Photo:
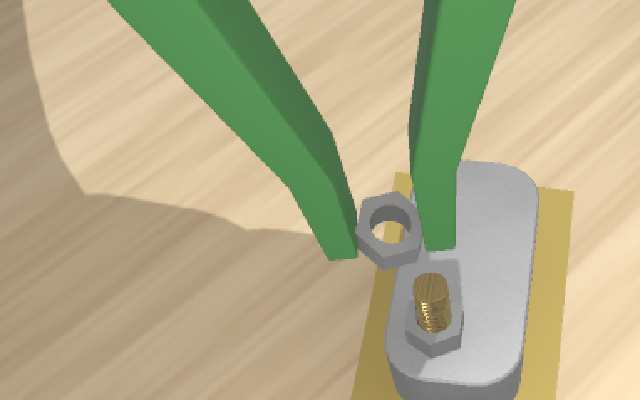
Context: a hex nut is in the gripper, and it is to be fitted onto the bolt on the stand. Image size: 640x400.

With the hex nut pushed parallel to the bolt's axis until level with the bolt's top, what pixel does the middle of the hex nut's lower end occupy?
(394, 262)
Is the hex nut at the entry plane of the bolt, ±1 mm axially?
no
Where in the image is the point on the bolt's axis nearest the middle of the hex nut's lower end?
(427, 264)
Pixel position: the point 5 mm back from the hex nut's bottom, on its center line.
(390, 228)
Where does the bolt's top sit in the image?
(430, 286)
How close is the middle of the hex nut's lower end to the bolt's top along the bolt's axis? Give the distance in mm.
8.1 mm
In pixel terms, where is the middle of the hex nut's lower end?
(390, 239)
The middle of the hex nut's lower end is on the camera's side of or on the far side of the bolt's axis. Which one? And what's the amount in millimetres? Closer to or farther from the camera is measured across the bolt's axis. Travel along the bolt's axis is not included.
far side, 7.3 mm
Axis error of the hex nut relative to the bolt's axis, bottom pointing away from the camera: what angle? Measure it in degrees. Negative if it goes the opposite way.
13
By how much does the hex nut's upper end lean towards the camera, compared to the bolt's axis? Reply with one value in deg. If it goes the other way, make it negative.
13
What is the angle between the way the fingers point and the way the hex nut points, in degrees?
16°
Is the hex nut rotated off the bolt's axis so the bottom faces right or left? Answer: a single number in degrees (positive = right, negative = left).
-6
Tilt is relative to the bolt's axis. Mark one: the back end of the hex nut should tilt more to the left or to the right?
left
